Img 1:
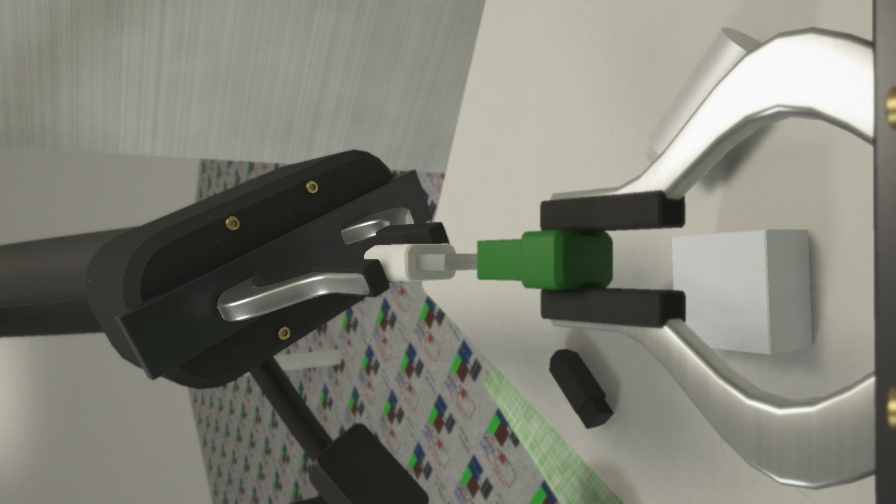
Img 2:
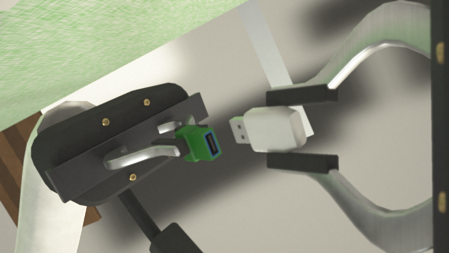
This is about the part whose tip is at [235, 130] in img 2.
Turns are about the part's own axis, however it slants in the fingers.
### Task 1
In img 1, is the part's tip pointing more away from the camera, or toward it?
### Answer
Toward
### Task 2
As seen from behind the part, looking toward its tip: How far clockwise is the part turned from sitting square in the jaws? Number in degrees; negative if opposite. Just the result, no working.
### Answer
-25
